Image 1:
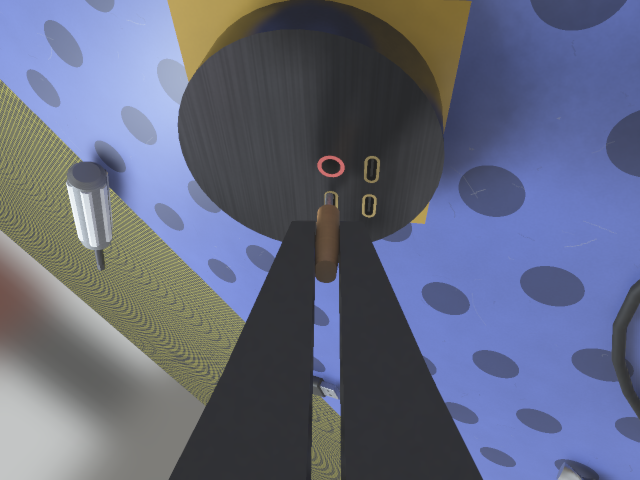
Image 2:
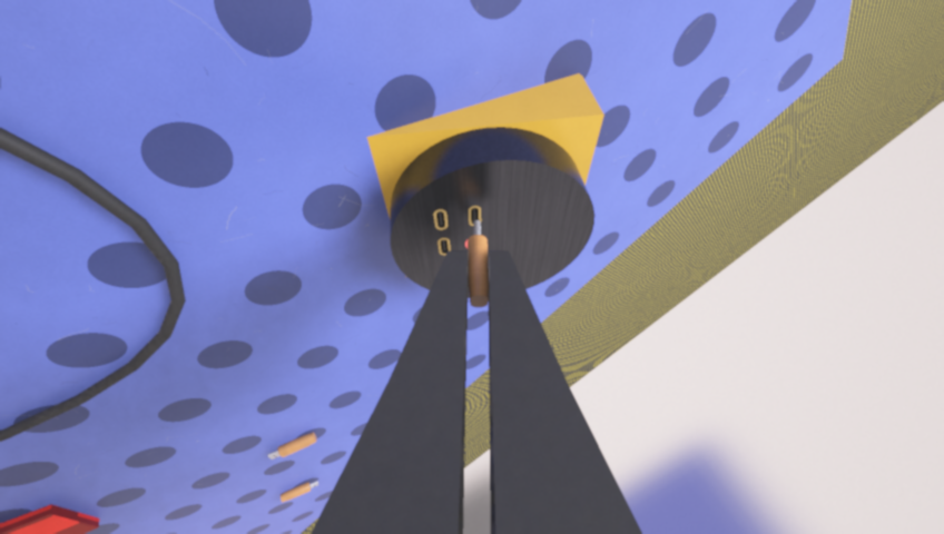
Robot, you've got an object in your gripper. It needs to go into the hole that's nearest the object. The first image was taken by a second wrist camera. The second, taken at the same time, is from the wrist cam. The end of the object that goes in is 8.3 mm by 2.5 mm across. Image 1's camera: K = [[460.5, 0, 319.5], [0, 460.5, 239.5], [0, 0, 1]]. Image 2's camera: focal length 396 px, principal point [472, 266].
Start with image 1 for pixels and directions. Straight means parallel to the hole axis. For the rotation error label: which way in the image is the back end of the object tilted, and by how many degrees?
Right, 5°

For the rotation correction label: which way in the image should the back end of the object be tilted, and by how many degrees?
Left, 5°

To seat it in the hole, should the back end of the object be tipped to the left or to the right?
left

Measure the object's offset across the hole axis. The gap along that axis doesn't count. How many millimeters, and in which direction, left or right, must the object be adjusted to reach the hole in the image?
0.7 mm, right

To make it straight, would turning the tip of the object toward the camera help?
Yes

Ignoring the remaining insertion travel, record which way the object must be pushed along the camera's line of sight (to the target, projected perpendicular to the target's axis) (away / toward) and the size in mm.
Away, 2.6 mm

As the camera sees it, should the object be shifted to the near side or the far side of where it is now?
the far side

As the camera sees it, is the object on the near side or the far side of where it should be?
the near side
